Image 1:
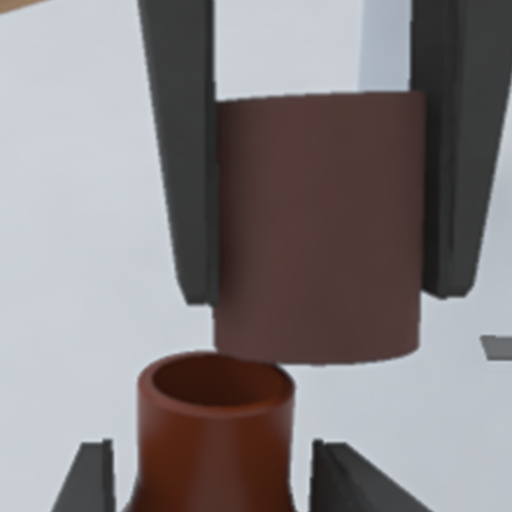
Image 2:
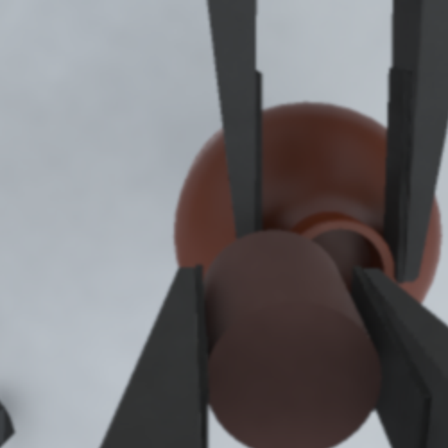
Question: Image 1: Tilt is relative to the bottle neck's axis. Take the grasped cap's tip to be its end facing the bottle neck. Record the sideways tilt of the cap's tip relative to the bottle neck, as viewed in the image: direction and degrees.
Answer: Right, 3°
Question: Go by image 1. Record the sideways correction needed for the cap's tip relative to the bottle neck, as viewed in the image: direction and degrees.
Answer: Left, 3°
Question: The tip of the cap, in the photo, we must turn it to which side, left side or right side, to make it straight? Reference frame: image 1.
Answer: left
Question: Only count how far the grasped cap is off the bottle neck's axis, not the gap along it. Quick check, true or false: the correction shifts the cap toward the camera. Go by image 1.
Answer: True
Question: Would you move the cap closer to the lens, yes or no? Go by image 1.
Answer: Yes
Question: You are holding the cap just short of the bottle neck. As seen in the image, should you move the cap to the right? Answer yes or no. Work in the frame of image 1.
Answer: No
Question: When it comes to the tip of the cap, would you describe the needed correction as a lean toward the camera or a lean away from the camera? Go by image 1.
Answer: Away
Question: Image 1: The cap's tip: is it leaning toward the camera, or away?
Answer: toward
